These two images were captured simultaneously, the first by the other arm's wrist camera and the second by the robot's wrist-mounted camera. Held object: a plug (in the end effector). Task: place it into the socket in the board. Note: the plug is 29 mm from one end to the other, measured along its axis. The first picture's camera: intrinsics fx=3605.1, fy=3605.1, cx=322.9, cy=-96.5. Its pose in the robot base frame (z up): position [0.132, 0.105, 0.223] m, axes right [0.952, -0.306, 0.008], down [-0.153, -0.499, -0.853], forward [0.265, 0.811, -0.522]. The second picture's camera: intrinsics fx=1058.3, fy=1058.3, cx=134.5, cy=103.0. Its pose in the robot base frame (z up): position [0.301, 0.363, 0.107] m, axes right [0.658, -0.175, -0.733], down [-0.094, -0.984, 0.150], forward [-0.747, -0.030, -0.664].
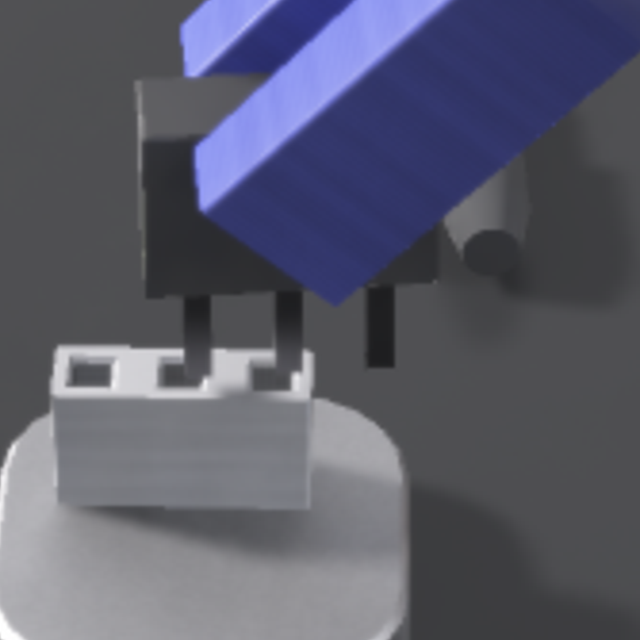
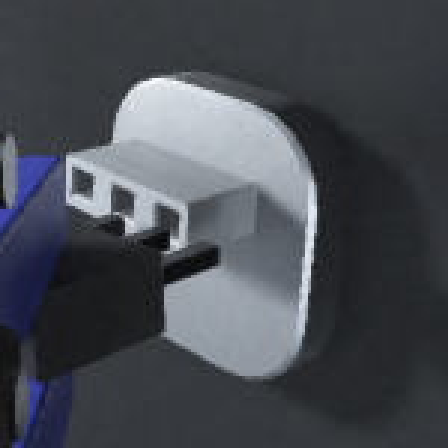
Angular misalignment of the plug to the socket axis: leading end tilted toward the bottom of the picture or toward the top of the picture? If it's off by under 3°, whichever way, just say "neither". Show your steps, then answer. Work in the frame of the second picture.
Leading end at (162, 238)
10 mm back along its center line: (99, 259)
If it were straight, that would be at (99, 258)
The difference has a component of 0.7 px toward the bottom of the picture
At about 8.87 px/mm, that's 0.7 / 8.87 = 0.1 mm
Its tail end leans asin(0.1 / 10) = 1° that way, so its leading end points toward the top of the picture
Final answer: neither

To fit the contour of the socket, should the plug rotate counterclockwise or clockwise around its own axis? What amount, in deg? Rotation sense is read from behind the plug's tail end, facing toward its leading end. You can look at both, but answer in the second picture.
6° clockwise

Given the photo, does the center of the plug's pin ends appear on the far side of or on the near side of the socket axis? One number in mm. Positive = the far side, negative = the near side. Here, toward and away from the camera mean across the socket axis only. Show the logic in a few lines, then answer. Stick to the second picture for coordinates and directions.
The second picture: leading end at (162, 238), socket at (122, 203)
The first picture: leading end at (288, 364), socket at (182, 373)
Let g be the gap along the axis, d the offset away from the second picture's camera, and s the offset downward in the second picture
s ≈ 5.5 mm
In the second picture it looks -3.5 mm out along the axis: 0.77 g + 0.64 d - 0.02 s = -3.5
In the first picture it looks 0.6 mm out along the axis: 0.78 g - 0.27 d - 0.56 s = 0.6
Solving: g = 2.0 mm, d = -7.7 mm
Final answer: -7.7
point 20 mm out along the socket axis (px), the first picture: (179, 190)
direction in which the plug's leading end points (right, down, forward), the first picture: [0.00, 0.85, 0.53]
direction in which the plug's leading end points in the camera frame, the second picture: [0.74, -0.16, 0.66]
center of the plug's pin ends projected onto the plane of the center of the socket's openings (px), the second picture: (174, 234)
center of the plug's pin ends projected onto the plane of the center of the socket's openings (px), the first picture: (288, 382)
